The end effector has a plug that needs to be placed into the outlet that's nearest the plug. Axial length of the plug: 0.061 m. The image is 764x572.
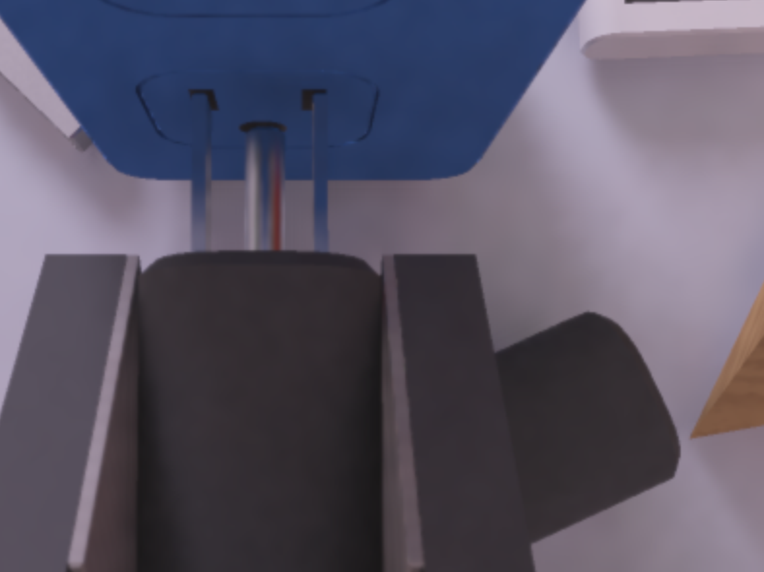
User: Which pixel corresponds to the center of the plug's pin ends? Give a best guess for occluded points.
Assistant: (263, 116)
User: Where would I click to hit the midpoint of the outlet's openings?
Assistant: (260, 113)
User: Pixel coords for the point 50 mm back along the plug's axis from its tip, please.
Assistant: (262, 563)
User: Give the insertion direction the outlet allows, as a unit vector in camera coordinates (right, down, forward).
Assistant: [0.00, -1.00, 0.06]
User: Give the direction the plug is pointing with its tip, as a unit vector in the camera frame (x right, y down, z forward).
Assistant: [0.00, -1.00, 0.06]
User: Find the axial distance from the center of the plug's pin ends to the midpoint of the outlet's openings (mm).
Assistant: 2.8 mm
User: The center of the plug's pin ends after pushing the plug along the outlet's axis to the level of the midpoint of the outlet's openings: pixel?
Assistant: (263, 91)
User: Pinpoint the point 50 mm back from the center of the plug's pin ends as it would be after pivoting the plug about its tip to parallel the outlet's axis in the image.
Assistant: (262, 563)
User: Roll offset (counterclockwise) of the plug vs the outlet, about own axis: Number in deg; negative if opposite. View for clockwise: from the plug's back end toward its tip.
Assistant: 0
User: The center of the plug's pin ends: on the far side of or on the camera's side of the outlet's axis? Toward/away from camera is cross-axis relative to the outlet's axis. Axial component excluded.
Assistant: camera's side
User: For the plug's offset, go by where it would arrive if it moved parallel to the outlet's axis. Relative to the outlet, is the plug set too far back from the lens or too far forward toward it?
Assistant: Too far forward toward the lens, 8.2 mm.
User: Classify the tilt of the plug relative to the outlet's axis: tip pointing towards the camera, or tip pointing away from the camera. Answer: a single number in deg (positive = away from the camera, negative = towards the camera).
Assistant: 0
